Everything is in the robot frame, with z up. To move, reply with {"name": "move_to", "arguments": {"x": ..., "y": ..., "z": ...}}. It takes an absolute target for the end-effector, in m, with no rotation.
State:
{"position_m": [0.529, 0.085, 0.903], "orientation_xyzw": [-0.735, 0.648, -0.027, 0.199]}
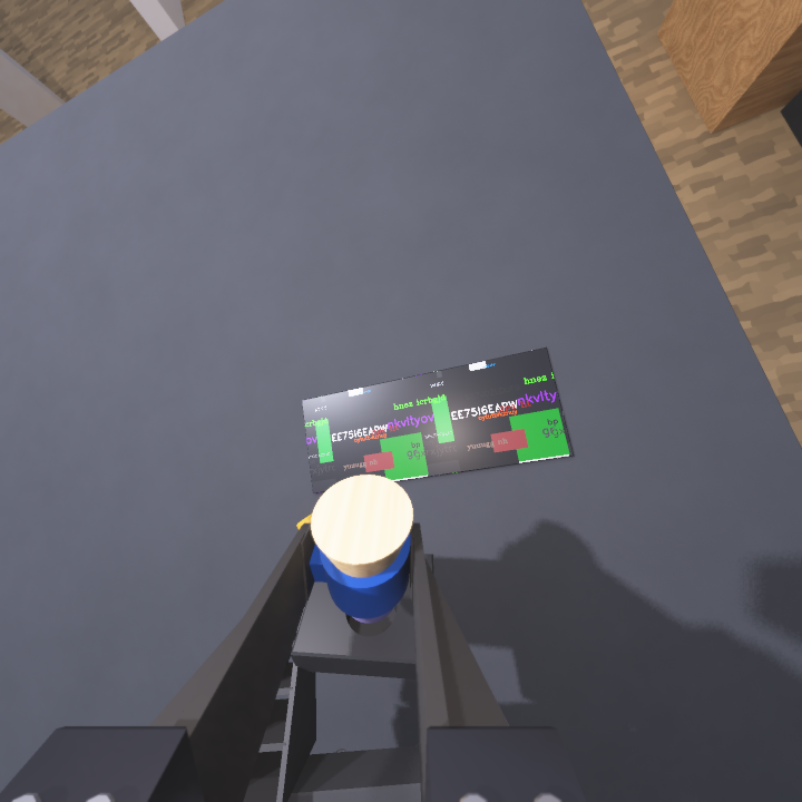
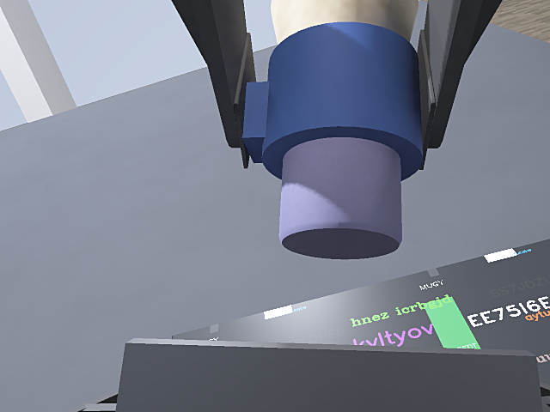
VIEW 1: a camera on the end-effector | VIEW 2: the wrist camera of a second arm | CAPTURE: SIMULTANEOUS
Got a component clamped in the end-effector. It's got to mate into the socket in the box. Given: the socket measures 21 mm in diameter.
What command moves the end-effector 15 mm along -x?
{"name": "move_to", "arguments": {"x": 0.514, "y": 0.085, "z": 0.903}}
